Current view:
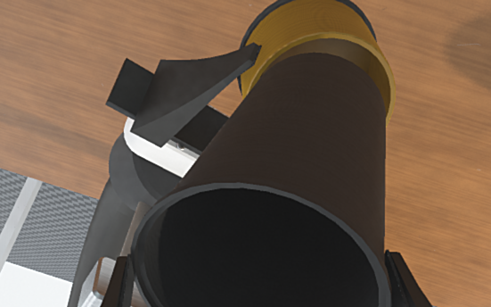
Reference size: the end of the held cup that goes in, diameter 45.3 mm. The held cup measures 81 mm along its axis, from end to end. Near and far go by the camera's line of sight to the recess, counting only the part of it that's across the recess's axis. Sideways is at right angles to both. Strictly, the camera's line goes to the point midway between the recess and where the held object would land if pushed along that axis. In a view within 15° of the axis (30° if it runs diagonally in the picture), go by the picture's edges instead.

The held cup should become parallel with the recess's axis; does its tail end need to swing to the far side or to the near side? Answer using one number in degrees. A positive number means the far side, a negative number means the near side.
+7
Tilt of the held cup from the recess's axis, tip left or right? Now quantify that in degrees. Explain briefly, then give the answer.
Tip at (314,122)
50 mm back along its center line: (282,211)
If it were straight, that would be at (341,218)
The difference has a component of 54.3 px left
At about 3.89 px/mm, that's 54.3 / 3.89 = 14.0 mm
Its tail end leans asin(14.0 / 50) = 16° that way, so its tip points right
=> right, 16 degrees
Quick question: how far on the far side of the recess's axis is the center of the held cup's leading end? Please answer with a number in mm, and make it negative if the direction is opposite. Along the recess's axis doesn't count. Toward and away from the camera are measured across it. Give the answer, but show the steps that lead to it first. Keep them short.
Tip at (314,122), recess at (319,109)
Gap along the axis ≈ 12.8 mm
Pushed straight in, it lands at (308,103)
Its miss has a component of 9.0 px to the near side
Scale that way ≈ 2.59 px/mm
Offset = 9.0 / 2.59 = 3.5 mm
=> -3.5
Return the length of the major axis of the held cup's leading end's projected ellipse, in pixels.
139 px
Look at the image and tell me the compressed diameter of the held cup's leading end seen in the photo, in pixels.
127 px
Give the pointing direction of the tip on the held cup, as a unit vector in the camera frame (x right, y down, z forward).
[0.30, -0.66, 0.69]
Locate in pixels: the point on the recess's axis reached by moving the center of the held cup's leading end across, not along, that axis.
(324,128)
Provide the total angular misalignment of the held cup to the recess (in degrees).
18 degrees
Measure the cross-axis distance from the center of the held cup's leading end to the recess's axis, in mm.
4.4 mm
